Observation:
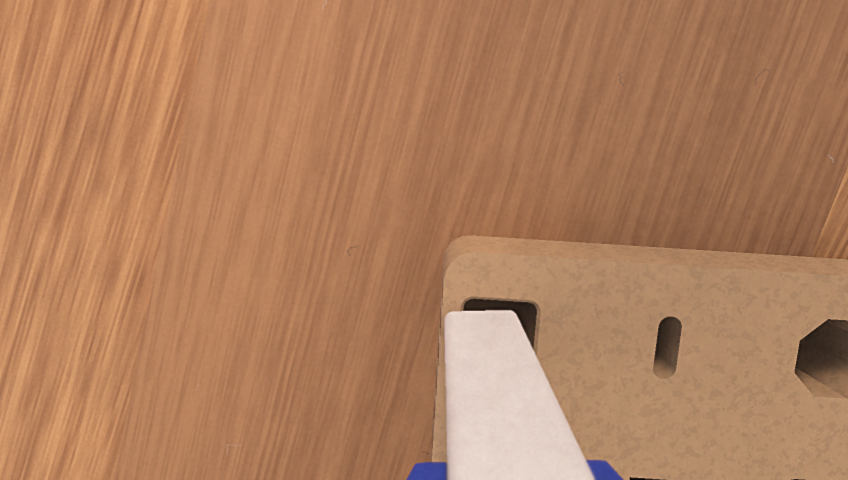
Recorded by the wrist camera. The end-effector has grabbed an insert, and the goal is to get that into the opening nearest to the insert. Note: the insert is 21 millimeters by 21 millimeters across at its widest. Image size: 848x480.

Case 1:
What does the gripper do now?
Roll the insert 5° clockwise, as seen from its back end. Move the insert 5.4 mm right and 1.1 mm toward the camera. Then guide it straight in.
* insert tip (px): (481, 346)
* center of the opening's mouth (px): (498, 336)
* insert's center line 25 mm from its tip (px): (489, 383)
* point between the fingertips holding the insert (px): (509, 471)
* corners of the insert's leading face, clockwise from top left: (444, 311), (517, 310), (518, 379), (445, 381)
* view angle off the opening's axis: 20°
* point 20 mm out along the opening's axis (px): (506, 363)
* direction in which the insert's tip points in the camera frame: [0.02, -0.15, 0.99]
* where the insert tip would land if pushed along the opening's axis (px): (481, 344)
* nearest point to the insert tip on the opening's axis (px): (498, 338)
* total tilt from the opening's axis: 0°
